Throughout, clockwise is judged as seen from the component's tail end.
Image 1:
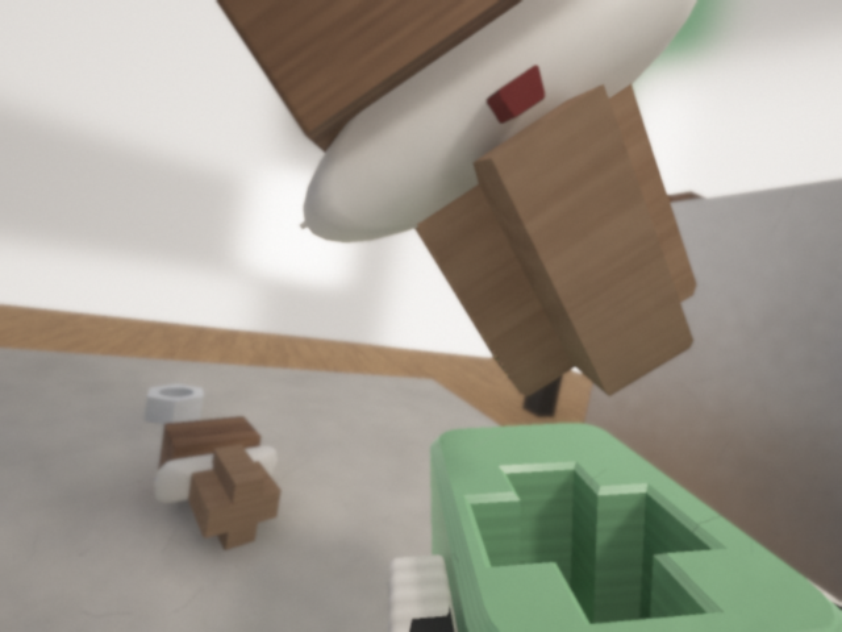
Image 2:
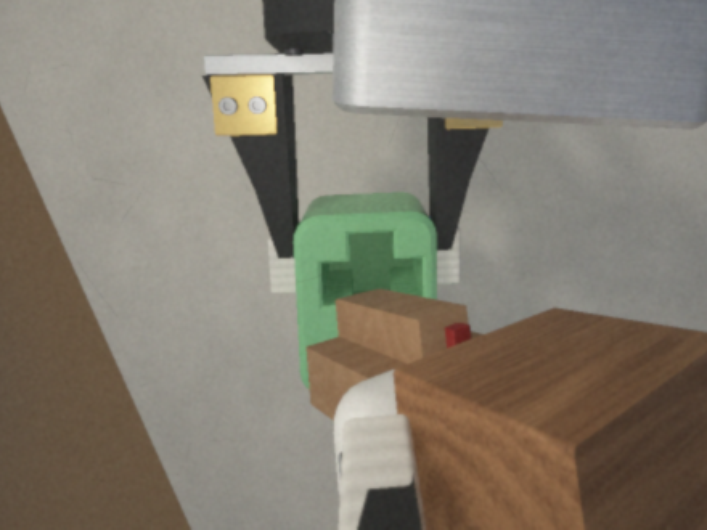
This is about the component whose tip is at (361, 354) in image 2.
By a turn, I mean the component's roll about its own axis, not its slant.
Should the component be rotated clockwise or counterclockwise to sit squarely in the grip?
clockwise
